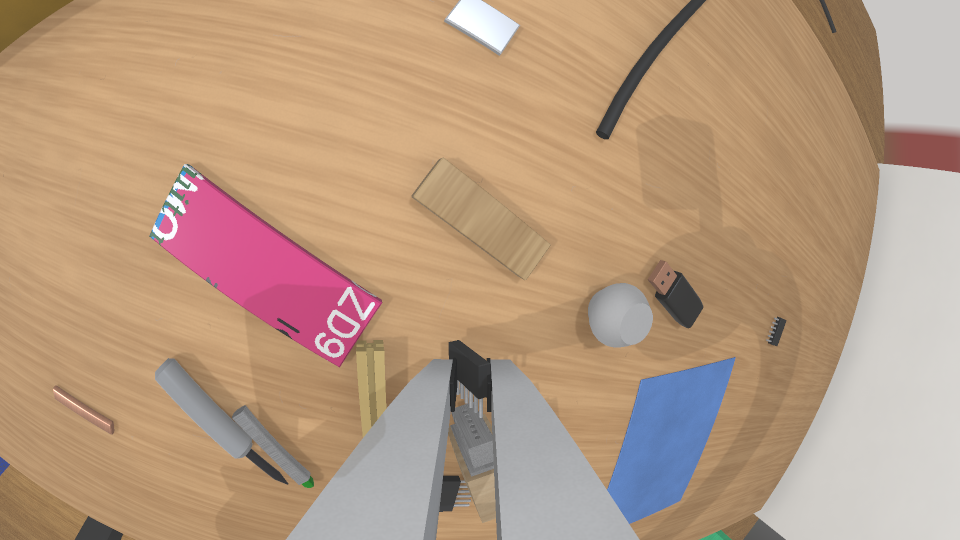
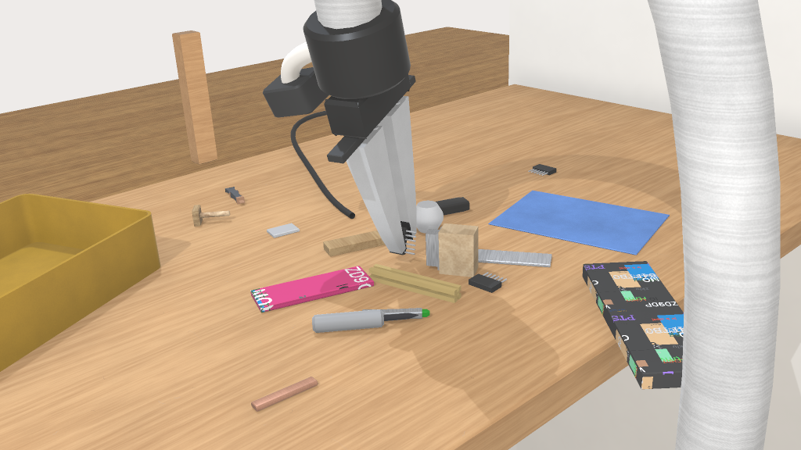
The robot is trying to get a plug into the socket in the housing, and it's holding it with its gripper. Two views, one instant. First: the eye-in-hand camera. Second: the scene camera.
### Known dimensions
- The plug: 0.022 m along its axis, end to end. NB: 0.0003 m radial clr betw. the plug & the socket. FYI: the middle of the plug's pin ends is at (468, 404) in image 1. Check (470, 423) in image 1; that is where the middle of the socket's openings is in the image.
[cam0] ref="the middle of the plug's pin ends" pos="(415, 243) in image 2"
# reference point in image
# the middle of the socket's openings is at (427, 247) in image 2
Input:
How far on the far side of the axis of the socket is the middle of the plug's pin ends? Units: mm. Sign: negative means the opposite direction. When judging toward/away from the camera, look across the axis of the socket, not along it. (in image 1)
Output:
-1.9
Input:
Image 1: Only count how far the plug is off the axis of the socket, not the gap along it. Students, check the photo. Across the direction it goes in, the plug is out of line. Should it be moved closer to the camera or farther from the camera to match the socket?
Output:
Farther
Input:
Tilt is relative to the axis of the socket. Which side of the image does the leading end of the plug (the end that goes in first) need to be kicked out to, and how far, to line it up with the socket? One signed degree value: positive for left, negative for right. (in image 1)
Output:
-12°
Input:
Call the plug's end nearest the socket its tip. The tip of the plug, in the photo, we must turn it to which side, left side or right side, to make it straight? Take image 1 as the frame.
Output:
right
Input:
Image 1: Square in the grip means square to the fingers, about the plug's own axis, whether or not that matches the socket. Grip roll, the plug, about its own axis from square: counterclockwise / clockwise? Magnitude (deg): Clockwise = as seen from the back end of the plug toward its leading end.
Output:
counterclockwise, 30°
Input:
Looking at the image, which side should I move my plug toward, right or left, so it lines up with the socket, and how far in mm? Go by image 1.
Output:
Left, 1.2 mm
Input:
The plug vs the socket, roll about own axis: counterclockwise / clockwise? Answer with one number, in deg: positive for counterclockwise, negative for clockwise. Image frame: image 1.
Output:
13
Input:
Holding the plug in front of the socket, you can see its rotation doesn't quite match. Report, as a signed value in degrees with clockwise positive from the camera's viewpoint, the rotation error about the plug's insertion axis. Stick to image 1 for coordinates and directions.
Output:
-13 degrees
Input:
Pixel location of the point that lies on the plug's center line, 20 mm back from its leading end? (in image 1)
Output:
(468, 355)
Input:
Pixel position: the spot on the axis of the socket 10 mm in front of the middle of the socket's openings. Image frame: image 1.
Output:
(465, 403)
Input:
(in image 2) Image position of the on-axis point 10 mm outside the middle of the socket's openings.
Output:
(415, 246)
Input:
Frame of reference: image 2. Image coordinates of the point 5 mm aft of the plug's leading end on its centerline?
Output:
(409, 242)
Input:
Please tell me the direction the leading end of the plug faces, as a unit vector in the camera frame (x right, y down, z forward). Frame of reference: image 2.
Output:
[0.88, 0.16, -0.45]
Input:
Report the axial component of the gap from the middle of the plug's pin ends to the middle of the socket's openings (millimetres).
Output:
10.2 mm
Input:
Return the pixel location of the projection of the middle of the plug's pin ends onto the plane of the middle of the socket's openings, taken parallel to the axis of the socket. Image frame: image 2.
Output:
(427, 244)
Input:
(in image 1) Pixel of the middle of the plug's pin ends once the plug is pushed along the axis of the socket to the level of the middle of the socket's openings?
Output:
(474, 425)
